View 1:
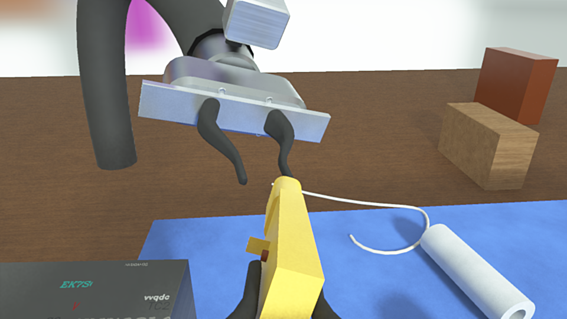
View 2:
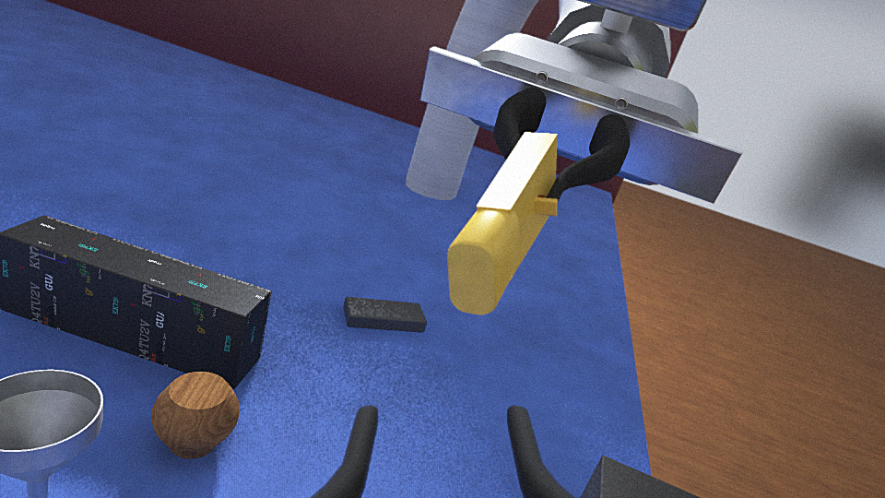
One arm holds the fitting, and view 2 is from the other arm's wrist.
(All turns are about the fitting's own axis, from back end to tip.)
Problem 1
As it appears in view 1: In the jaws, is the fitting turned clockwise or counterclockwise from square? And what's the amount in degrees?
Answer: Clockwise, 17°
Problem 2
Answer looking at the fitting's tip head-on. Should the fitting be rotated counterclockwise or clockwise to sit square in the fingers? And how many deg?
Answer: Clockwise, 17°
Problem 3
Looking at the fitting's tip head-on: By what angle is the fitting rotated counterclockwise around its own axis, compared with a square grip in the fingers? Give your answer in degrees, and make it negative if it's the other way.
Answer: 17
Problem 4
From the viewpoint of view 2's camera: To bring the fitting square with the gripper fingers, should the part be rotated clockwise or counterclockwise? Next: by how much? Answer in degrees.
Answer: Clockwise, 17°
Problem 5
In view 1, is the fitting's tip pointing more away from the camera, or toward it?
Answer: Away
